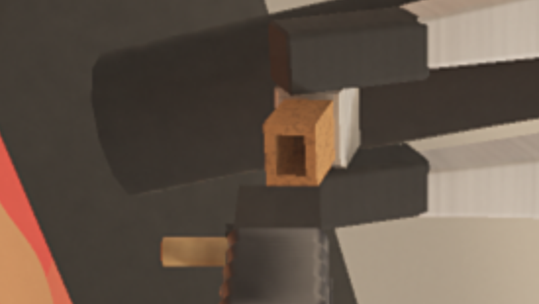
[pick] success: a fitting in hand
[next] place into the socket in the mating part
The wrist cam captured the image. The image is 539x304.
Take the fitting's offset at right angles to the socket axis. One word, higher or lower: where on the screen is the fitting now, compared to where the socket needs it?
lower
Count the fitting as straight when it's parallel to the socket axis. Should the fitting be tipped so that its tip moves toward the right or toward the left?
Its tip should move toward the right.
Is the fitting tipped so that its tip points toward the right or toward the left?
Its tip points toward the left.
